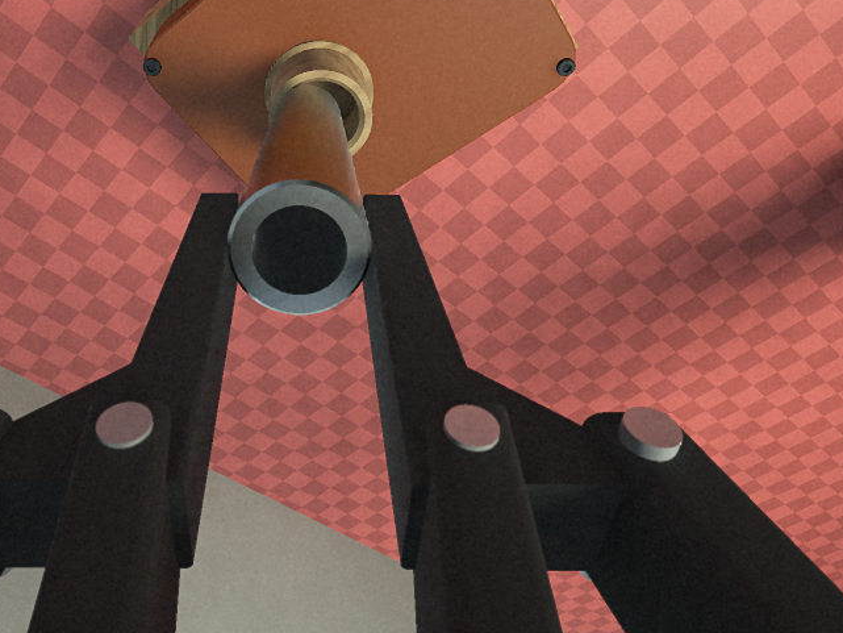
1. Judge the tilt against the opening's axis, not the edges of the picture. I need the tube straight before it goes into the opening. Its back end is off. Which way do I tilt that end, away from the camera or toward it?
Away from the camera.
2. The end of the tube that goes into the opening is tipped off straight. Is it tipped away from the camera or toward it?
away
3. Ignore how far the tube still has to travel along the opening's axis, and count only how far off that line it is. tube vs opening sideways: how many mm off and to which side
3.6 mm, left
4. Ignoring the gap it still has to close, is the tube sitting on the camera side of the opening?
Yes
